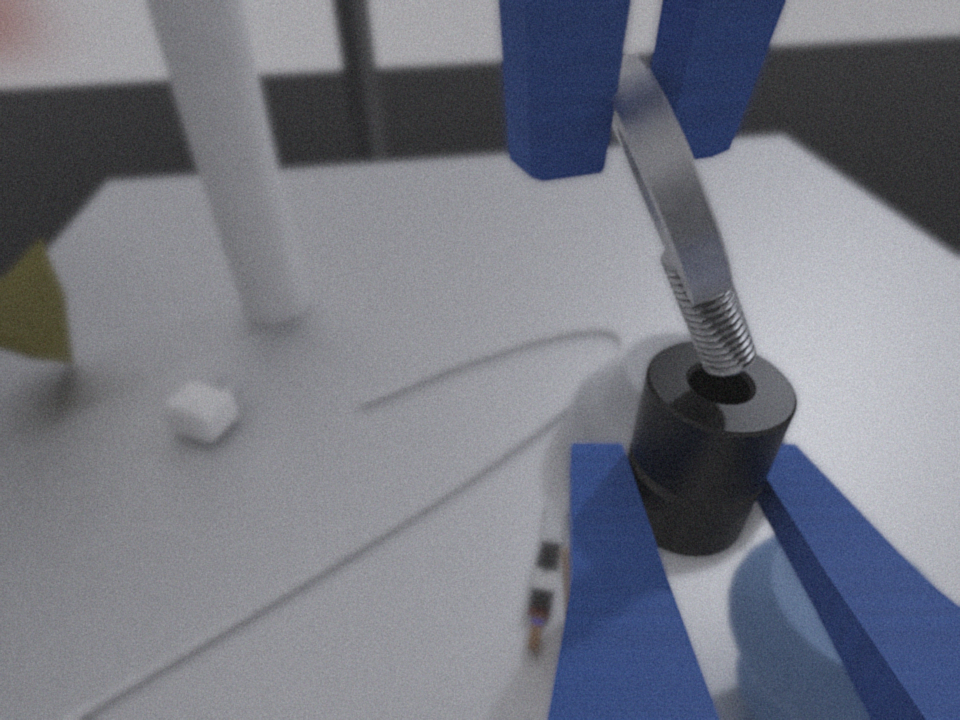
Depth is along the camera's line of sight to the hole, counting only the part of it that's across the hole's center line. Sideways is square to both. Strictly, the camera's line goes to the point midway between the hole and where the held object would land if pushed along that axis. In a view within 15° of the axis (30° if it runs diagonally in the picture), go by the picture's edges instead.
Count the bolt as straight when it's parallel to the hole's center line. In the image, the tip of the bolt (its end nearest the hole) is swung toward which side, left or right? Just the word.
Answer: right
